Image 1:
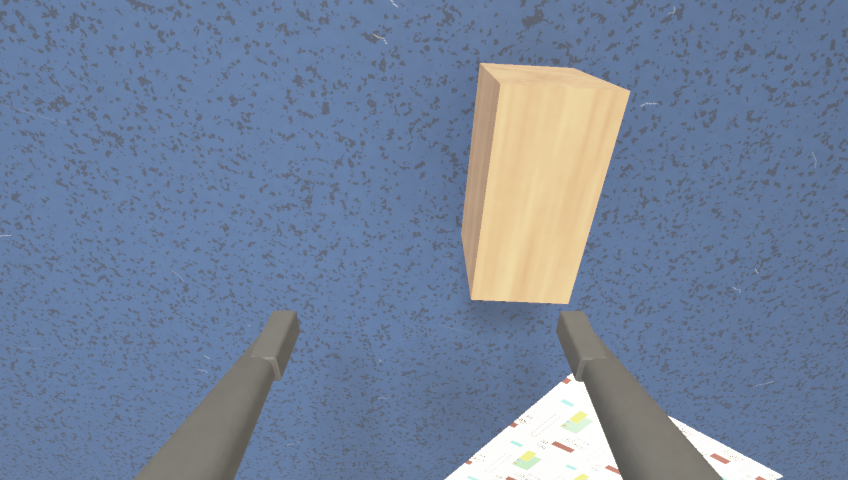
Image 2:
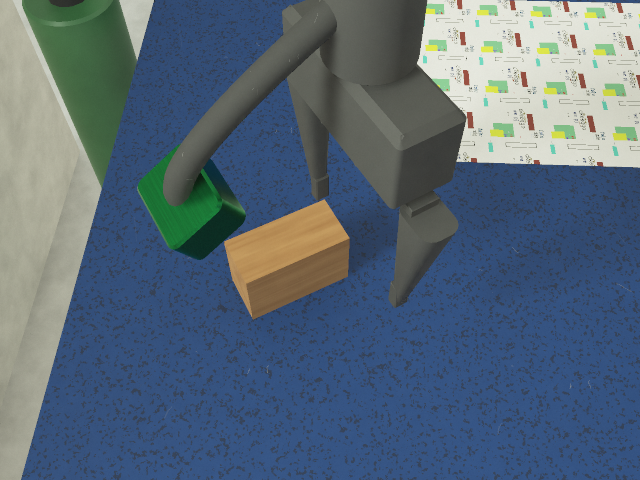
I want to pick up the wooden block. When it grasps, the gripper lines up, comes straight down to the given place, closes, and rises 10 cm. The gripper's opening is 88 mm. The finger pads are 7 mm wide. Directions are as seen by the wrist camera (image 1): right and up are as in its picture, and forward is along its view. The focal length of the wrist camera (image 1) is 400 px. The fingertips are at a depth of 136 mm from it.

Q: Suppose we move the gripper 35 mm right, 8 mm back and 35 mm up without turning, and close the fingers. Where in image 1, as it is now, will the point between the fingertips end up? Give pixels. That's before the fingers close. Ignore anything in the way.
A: (537, 216)

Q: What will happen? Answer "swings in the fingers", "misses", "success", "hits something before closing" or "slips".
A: misses

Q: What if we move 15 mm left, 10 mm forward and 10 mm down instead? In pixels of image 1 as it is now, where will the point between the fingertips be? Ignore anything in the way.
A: (385, 343)

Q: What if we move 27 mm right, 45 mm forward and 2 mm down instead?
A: (487, 306)

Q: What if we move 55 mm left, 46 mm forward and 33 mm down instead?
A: (306, 374)

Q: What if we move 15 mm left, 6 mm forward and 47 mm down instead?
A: (384, 450)
